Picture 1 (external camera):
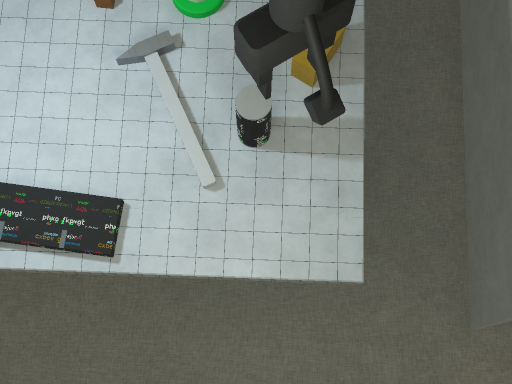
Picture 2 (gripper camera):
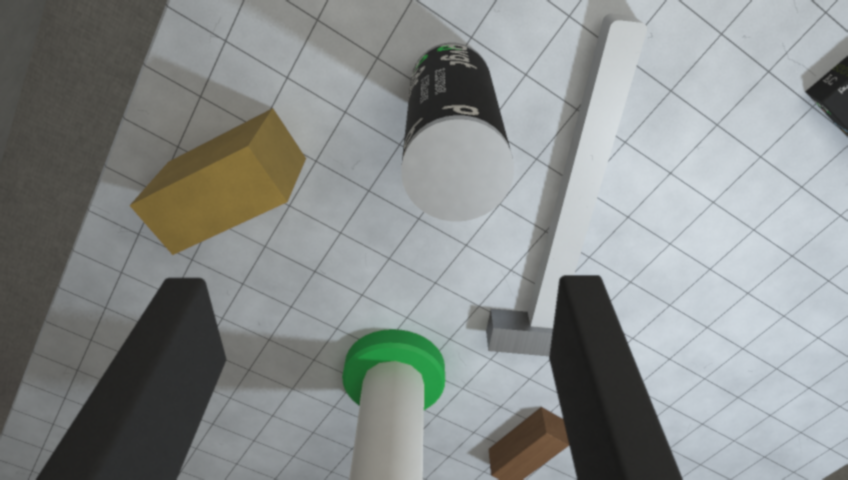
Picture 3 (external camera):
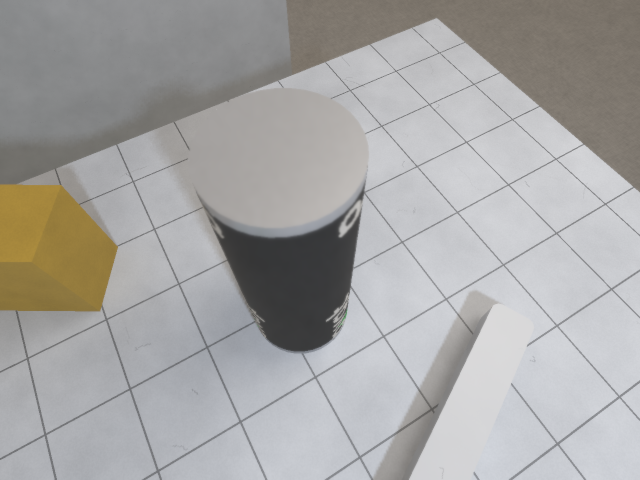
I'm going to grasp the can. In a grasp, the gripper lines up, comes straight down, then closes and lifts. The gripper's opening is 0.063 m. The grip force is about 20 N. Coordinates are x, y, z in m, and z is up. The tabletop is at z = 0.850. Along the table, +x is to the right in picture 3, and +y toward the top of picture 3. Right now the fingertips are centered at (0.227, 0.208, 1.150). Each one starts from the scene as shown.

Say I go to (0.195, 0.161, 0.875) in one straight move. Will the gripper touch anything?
Yes

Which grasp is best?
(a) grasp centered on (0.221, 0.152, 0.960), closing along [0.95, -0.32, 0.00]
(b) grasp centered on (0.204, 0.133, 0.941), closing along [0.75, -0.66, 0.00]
(a)

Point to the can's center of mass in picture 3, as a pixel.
(293, 254)

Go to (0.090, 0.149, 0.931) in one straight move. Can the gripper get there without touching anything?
Yes.

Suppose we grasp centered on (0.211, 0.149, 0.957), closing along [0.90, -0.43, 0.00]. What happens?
A finger hits the can on the way in.

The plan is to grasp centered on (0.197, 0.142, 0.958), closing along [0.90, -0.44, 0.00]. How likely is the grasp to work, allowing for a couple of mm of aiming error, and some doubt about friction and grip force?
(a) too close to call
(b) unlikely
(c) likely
b

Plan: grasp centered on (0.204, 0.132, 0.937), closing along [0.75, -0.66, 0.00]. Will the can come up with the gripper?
No.

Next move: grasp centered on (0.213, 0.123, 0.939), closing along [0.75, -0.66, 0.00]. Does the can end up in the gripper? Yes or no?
No

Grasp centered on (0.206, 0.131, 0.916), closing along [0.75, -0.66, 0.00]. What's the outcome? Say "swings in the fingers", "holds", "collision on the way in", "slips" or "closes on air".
slips

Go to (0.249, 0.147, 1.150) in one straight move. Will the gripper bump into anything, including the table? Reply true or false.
false
